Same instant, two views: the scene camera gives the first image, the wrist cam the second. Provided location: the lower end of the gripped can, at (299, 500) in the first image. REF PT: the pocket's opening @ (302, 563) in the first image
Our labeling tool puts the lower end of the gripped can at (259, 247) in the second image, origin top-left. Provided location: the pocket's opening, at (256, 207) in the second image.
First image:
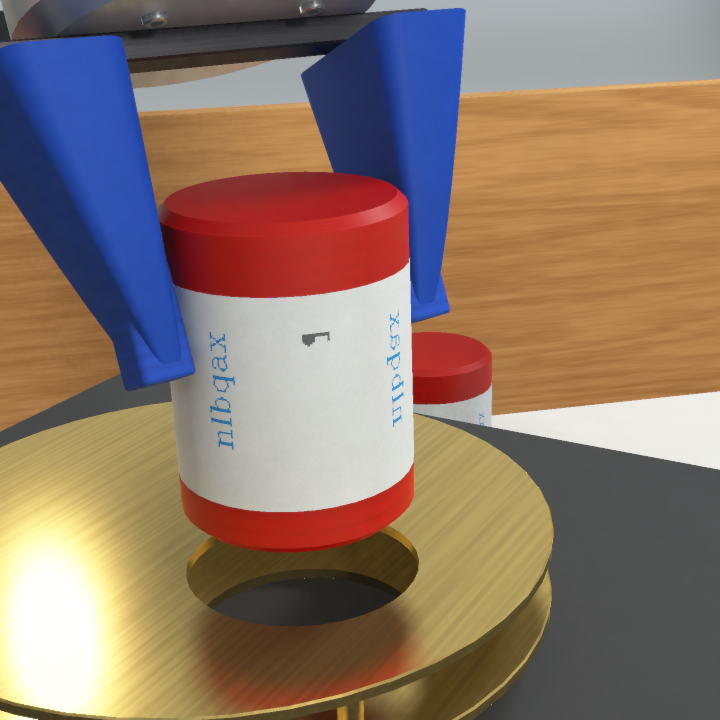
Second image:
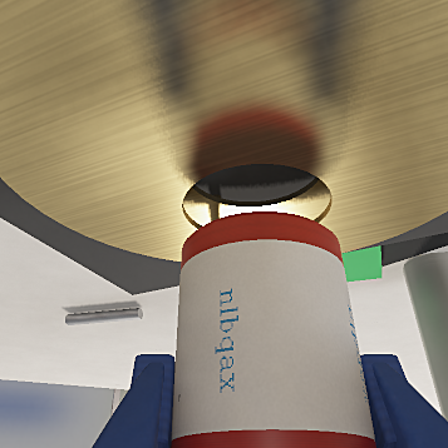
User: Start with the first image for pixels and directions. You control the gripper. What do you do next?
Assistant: It's lined up and straight, so guide it straight in.
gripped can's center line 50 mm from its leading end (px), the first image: (285, 270)
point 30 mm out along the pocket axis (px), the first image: (296, 434)
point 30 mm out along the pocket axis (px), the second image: (262, 296)
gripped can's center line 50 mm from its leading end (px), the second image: (270, 434)
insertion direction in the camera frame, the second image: [0.00, -0.78, 0.62]
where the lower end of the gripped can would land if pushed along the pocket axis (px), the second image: (256, 207)
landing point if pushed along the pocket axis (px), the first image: (302, 562)
